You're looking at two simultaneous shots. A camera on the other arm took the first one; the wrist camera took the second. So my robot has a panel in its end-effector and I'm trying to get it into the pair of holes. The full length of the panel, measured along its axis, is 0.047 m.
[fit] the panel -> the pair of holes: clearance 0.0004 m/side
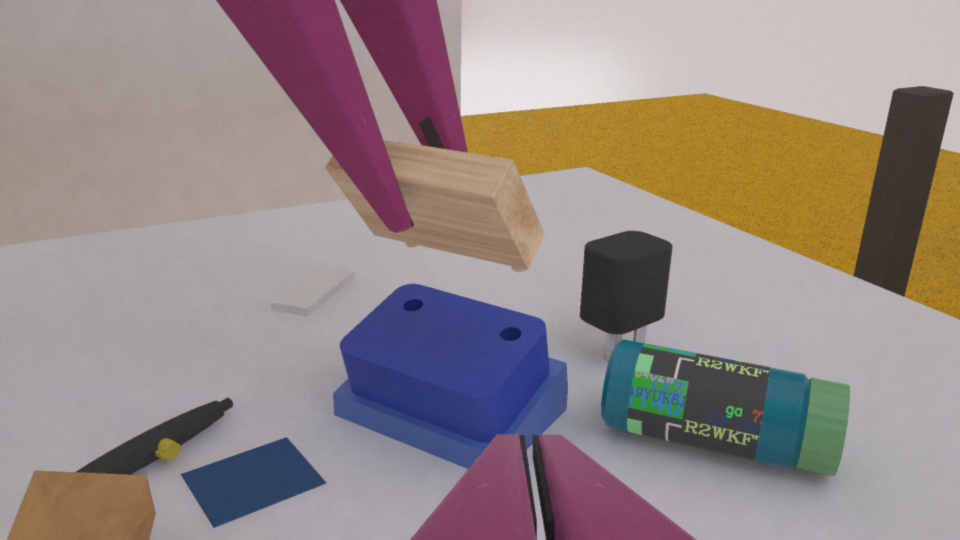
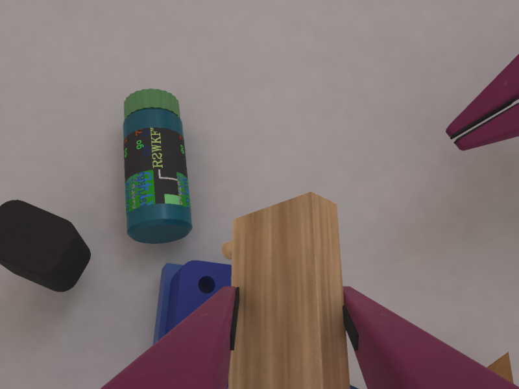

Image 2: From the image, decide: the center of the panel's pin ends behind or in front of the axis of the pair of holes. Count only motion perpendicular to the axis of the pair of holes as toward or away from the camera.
Behind
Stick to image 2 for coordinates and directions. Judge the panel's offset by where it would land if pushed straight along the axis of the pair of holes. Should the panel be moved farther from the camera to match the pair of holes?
No
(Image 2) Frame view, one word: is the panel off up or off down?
up
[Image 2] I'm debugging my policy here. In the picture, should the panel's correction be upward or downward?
Downward
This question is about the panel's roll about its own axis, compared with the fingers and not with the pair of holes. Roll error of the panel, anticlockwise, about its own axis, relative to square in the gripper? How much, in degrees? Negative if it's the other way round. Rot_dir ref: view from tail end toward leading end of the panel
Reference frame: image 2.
0
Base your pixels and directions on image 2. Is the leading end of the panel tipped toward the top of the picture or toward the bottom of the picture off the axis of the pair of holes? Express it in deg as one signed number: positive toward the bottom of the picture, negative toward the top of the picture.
-11
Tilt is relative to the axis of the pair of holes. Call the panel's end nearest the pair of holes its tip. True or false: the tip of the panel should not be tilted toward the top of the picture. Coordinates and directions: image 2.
True
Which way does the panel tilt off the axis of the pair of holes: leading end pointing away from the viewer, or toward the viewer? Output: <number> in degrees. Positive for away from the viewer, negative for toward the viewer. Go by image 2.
-22
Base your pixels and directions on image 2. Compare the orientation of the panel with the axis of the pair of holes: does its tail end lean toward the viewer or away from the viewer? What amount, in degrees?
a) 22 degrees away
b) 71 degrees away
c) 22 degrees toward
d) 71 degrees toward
a
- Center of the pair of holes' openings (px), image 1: x=460, y=319
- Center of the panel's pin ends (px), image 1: x=465, y=252
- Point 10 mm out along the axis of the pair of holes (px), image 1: x=456, y=297
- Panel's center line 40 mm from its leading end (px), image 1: x=422, y=178
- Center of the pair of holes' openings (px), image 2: x=203, y=334
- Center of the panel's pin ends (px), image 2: x=225, y=306
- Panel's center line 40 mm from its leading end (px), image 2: x=311, y=291
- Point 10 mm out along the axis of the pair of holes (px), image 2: x=209, y=331
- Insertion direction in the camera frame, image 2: [-0.38, 0.38, 0.85]
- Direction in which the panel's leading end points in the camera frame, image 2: [-0.72, 0.28, 0.63]
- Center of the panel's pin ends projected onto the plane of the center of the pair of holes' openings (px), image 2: x=203, y=318
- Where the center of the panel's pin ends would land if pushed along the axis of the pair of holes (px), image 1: x=476, y=322
